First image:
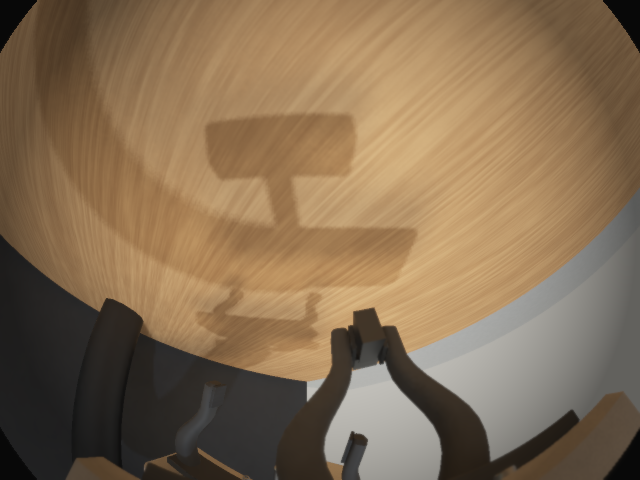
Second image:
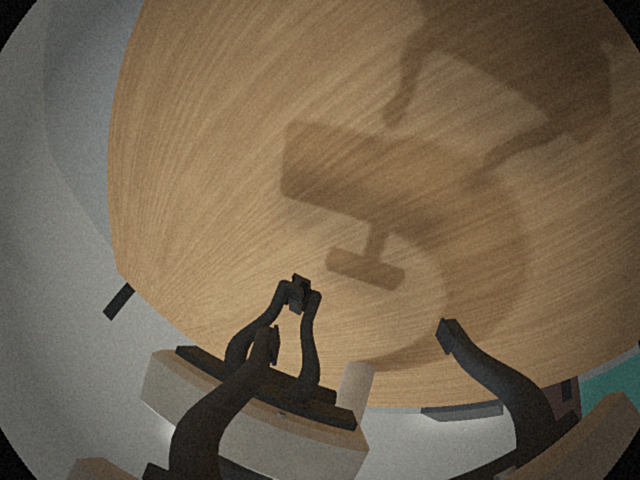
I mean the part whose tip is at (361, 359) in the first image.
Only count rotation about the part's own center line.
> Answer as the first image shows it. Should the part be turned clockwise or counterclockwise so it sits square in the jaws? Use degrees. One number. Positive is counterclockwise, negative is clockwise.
-9
